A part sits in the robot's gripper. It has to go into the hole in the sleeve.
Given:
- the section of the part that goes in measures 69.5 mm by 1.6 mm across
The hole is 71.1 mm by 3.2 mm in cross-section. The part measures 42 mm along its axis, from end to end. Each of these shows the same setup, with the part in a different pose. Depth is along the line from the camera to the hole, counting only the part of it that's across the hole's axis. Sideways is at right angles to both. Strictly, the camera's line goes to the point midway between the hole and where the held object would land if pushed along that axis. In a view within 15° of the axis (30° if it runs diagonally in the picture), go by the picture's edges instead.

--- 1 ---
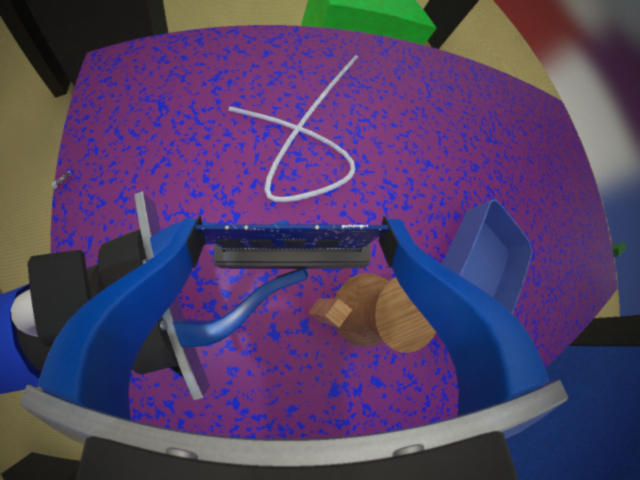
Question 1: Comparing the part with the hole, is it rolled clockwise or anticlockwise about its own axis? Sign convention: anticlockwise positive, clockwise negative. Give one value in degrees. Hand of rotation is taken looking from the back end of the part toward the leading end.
0
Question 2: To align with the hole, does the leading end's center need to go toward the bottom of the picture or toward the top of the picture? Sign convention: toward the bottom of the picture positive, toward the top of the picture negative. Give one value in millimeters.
0.0
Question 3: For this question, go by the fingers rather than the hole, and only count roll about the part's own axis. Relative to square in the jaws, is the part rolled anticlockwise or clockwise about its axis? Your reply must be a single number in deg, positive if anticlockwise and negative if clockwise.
0
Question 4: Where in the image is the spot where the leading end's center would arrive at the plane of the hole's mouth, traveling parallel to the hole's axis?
(292, 248)
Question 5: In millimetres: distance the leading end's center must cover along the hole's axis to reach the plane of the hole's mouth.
Can't tell exactly when looking along the axis: roughly 0 to 9 mm. A look from the side would help.

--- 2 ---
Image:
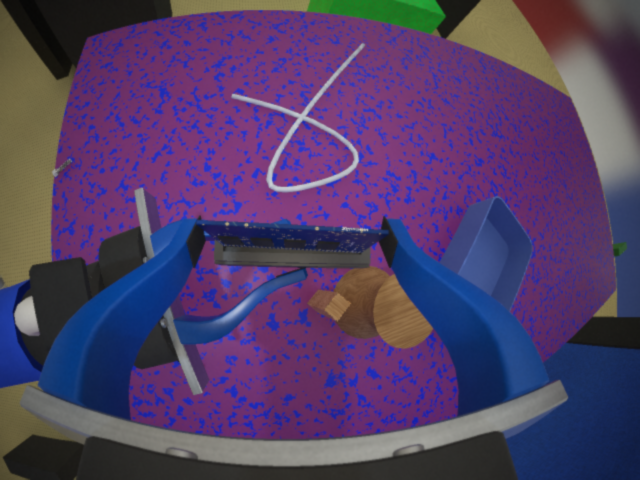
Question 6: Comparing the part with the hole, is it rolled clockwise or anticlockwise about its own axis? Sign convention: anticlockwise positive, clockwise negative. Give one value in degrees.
-2
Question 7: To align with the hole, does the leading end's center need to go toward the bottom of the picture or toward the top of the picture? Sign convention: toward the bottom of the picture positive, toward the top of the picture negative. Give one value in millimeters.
+0.8
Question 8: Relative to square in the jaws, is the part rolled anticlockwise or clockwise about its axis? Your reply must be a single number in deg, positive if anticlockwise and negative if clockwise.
-3
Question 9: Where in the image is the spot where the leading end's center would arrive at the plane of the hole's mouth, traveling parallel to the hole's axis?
(292, 248)
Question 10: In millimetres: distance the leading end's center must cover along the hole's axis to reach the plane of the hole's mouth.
Can't tell exactly when looking along the axis: roughly 0 to 9 mm. A look from the side would help.

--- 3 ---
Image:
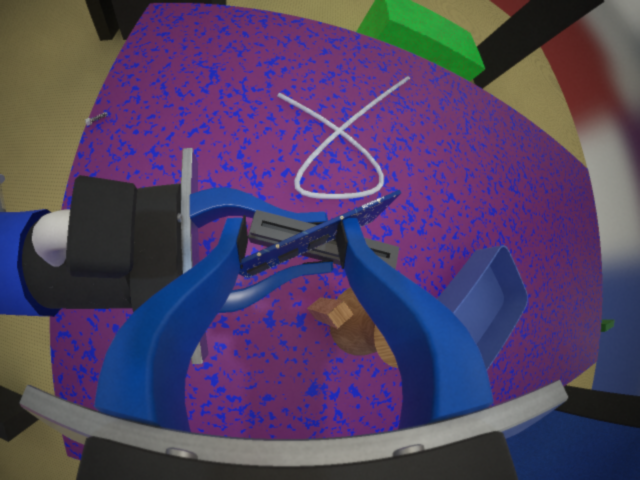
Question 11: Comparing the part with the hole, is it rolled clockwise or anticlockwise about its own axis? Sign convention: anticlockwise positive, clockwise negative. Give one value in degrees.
+38
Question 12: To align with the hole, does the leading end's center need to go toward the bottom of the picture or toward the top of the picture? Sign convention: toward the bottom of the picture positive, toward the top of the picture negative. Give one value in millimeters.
-5.4
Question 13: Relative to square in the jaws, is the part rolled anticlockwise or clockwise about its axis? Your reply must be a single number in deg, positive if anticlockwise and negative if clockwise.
+24
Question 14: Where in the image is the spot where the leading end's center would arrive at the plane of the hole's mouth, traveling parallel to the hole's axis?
(310, 249)
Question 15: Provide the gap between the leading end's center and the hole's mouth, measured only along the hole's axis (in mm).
5.5 mm

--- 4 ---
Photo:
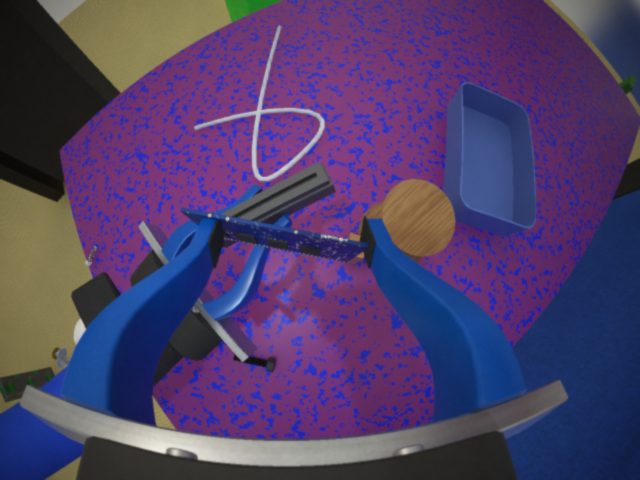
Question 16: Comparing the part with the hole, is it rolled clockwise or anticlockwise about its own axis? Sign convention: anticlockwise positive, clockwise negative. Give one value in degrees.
-35
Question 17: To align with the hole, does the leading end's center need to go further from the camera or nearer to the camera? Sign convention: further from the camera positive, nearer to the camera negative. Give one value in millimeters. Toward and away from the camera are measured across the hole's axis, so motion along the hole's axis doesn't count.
+26.4
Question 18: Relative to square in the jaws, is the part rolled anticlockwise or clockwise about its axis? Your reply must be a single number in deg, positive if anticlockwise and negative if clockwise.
-11
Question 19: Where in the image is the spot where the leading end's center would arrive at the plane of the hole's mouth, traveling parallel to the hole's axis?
(287, 250)
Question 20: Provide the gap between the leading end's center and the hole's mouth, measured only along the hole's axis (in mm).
18.9 mm

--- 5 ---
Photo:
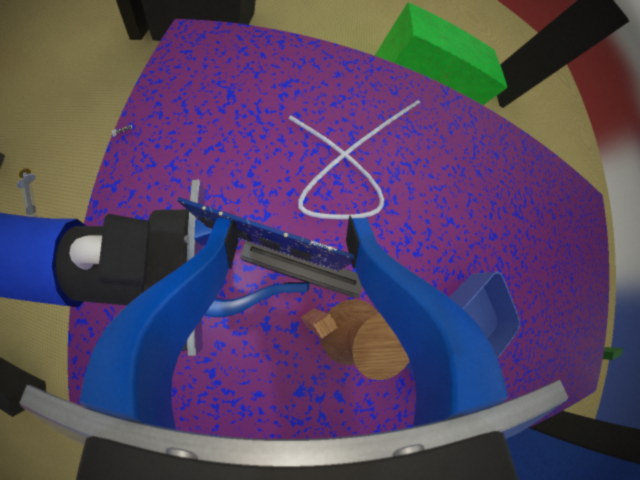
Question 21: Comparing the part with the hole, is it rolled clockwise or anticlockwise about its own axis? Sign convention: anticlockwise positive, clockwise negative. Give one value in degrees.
0
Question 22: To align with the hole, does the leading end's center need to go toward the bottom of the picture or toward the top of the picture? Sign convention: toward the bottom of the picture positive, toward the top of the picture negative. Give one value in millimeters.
+4.2
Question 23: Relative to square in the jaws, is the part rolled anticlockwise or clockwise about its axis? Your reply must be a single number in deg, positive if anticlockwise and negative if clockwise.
-19
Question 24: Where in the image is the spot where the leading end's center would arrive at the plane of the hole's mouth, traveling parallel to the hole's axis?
(275, 259)
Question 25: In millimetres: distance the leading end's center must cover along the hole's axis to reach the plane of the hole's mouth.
Can't tell exactly when looking along the axis: roughly 29 to 48 mm. A look from the side would help.

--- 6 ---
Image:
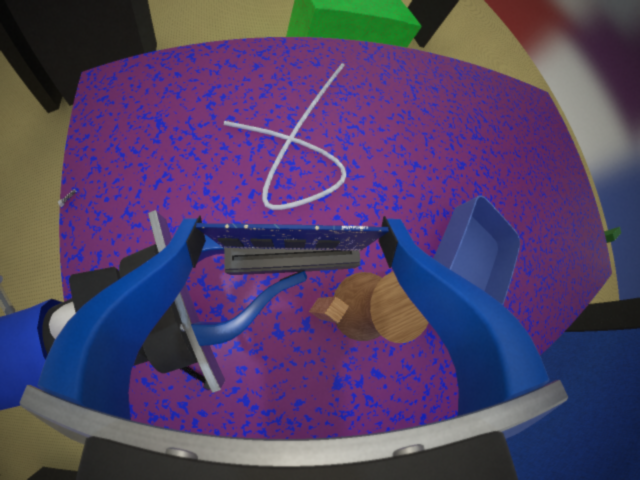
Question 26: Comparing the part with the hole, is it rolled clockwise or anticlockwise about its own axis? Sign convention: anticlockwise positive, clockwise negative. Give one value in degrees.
-4
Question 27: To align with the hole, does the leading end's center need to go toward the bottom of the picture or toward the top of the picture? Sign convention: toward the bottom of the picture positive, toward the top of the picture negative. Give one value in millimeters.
-0.4
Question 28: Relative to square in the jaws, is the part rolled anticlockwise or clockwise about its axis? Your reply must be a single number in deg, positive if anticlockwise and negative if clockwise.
-1
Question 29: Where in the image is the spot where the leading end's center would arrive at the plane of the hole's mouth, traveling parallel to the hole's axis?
(292, 255)
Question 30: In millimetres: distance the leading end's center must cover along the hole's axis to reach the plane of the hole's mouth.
Can't tell exactly when looking along the axis: roughly 15 to 33 mm. A look from the side would help.
